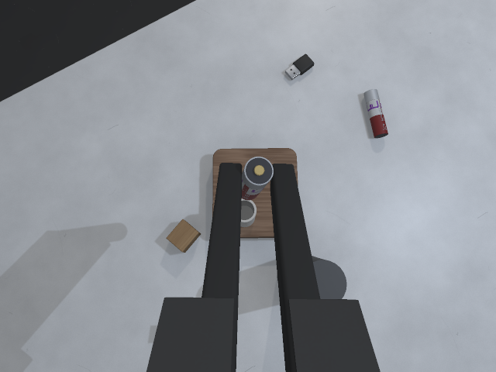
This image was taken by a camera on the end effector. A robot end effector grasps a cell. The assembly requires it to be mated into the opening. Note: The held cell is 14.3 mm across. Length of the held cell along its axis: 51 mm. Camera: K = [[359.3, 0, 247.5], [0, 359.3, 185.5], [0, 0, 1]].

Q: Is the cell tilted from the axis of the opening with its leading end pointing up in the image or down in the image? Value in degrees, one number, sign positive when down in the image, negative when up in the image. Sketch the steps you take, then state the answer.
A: Leading end at (248, 188)
50 mm back along its center line: (259, 170)
If it were straight, that would be at (248, 168)
The difference has a component of 1.6 px down in the image
At about 2.03 px/mm, that's 1.6 / 2.03 = 0.8 mm
Its top leans asin(0.8 / 50) = 1° that way, so its leading end points up in the image
So: -1
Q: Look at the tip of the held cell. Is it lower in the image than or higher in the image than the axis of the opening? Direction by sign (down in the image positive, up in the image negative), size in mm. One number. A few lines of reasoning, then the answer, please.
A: Leading end at (248, 188), opening at (244, 210)
Gap along the axis ≈ 77.9 mm
Pushed straight in, it lands at (247, 206)
Its miss has a component of 3.4 px up in the image
Scale that way ≈ 1.2 px/mm
Offset = 3.4 / 1.2 = 2.8 mm
So: -2.8
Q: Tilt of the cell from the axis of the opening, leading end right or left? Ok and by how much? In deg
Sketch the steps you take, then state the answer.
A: Leading end at (248, 188)
50 mm back along its center line: (259, 170)
If it were straight, that would be at (248, 168)
The difference has a component of 10.1 px right
At about 2.09 px/mm, that's 10.1 / 2.09 = 4.8 mm
Its top leans asin(4.8 / 50) = 6° that way, so its leading end points left
So: Left, 6 deg
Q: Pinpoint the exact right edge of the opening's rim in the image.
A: (254, 210)
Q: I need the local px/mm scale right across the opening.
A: 1.2
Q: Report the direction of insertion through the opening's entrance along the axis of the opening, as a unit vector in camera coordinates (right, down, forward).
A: [-0.01, 0.20, 0.98]
